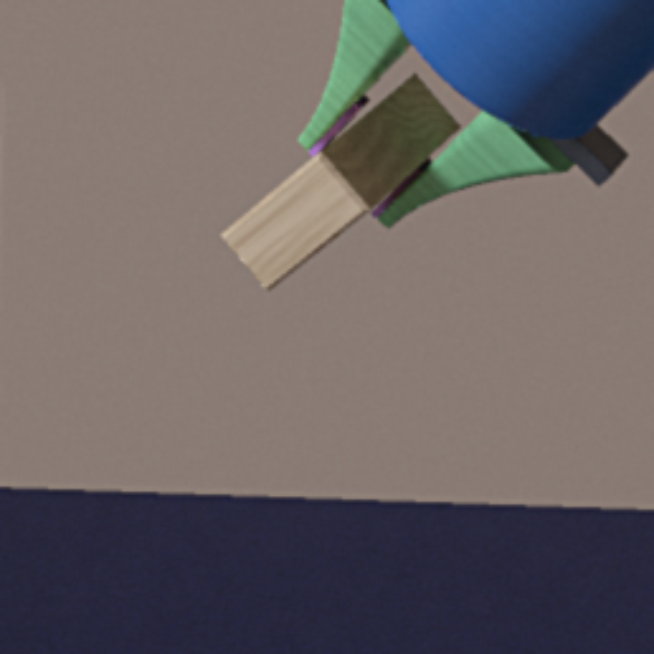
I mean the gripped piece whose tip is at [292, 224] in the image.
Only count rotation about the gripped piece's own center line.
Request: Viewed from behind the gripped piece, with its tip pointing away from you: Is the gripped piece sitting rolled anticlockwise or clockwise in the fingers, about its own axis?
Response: Anticlockwise

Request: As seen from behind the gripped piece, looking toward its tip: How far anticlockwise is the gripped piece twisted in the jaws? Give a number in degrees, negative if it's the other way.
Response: 6

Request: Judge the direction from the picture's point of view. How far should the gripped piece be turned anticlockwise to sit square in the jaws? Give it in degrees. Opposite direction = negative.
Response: 6

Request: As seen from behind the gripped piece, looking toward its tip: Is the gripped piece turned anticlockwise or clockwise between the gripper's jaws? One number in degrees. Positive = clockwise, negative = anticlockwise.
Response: -6
